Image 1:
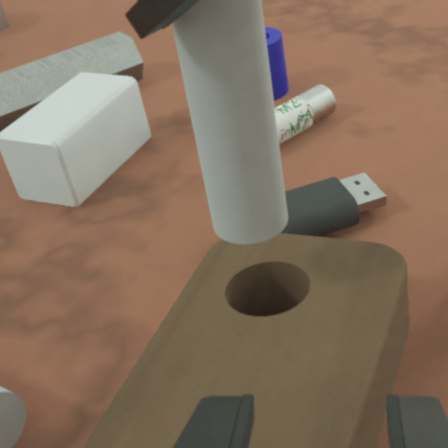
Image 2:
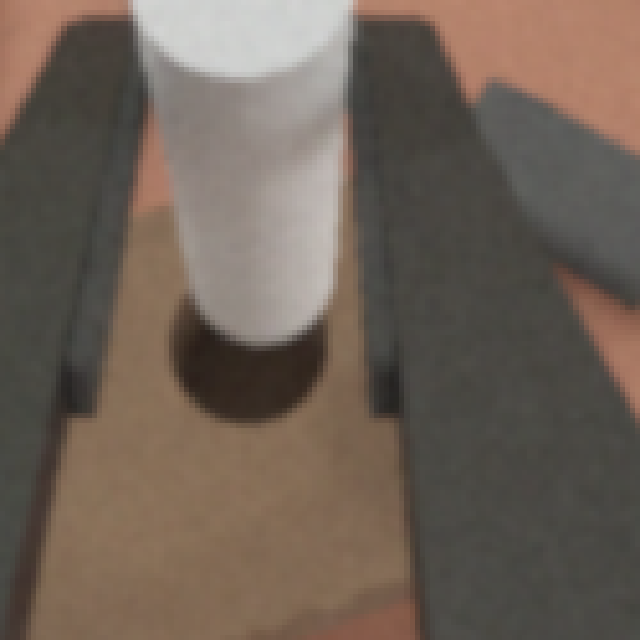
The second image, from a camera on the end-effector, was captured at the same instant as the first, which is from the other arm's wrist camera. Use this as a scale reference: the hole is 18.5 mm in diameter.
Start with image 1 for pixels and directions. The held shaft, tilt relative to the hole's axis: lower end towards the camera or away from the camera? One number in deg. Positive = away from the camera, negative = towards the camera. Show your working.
Lower end at (250, 221)
30 mm back along its center line: (228, 86)
If it were straight, that would be at (225, 84)
The difference has a component of 1.6 px towards the camera
At about 2.37 px/mm, that's 1.6 / 2.37 = 0.7 mm
Its top leans asin(0.7 / 30) = 1° that way, so its lower end points away from the camera
So: 1

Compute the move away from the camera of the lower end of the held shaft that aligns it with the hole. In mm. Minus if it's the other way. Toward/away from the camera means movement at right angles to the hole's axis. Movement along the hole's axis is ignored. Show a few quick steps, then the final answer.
Image 1: lower end at (250, 221), hole at (267, 287)
Image 2: lower end at (261, 268), hole at (248, 340)
Let g be the gap along the axis, d the offset away from image 1's camera, and s the offset to the right in image 1
s ≈ -0.9 mm
In image 1 it looks 14.1 mm out along the axis: 0.78 g + 0.63 d = 14.1
In image 2 it looks 2.0 mm across the axis (right is positive): 0.79 d + 0.61 s = 2.0
Solving: g = 15.5 mm, d = 3.2 mm
So: -3.2

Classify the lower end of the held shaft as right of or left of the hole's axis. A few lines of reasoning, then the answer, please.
Lower end at (250, 221), hole at (267, 287)
Gap along the axis ≈ 15.4 mm
Pushed straight in, it lands at (261, 279)
Its miss has a component of 4.3 px left
Scale that way ≈ 4.63 px/mm
Offset = 4.3 / 4.63 = 0.9 mm
So: Left
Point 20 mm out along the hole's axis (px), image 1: (253, 210)
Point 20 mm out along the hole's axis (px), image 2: (243, 282)
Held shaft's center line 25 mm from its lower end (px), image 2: (256, 184)
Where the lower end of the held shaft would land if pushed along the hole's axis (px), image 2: (264, 314)

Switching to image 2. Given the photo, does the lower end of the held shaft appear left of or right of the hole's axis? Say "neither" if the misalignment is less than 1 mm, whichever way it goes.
Right

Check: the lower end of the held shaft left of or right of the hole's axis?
Right

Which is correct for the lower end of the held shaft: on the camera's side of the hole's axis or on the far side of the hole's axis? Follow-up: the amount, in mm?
2.8 mm to the far side

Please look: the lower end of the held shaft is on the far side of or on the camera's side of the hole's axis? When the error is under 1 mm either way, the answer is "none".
Far side
